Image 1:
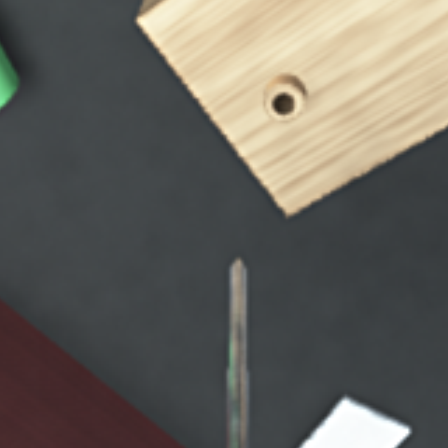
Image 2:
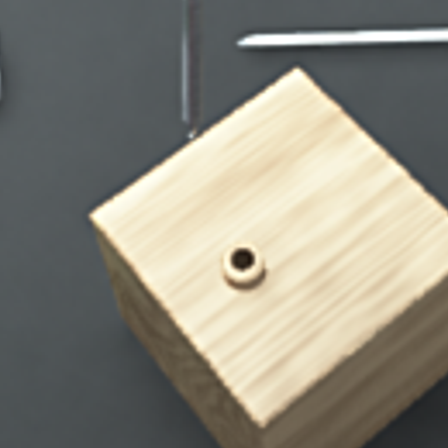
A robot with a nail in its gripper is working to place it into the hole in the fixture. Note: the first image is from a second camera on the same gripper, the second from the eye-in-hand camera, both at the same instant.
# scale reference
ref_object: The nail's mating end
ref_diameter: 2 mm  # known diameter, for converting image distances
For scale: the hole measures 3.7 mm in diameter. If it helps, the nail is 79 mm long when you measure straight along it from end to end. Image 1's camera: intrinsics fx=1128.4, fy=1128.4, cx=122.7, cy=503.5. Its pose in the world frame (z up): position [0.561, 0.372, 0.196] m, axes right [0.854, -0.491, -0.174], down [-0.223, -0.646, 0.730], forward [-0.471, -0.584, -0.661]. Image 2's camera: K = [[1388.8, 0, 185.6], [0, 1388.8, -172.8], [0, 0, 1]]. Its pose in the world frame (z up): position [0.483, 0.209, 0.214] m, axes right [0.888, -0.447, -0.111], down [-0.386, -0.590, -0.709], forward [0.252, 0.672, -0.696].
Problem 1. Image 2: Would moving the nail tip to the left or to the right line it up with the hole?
right

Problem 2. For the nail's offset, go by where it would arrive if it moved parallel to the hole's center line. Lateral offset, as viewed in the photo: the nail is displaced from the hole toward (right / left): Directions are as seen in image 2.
Left

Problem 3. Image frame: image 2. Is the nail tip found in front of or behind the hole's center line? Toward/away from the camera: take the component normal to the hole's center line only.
in front

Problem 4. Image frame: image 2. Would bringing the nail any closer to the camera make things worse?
Yes
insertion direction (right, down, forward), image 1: [0.17, -0.73, 0.66]
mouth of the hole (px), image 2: (242, 259)
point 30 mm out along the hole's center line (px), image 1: (265, 216)
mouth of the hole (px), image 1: (283, 104)
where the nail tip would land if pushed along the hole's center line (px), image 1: (263, 121)
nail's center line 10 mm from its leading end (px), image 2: (193, 77)
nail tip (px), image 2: (193, 136)
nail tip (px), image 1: (238, 259)
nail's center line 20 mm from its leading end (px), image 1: (237, 337)

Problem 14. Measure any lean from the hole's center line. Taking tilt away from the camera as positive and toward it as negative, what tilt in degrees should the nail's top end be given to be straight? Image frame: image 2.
-8°

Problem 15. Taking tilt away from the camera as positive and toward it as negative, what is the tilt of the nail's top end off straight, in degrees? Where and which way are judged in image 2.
+8°
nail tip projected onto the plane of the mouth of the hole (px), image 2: (221, 279)
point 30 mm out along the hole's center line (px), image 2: (222, 140)

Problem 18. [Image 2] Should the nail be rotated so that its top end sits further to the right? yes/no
no

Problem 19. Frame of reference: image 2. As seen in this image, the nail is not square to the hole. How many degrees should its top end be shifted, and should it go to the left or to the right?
7 degrees, to the left

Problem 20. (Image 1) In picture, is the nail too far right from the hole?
No

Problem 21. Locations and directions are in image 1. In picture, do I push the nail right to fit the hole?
Yes

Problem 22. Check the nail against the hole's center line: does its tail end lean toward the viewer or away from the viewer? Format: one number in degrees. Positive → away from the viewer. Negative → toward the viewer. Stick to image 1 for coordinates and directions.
-9
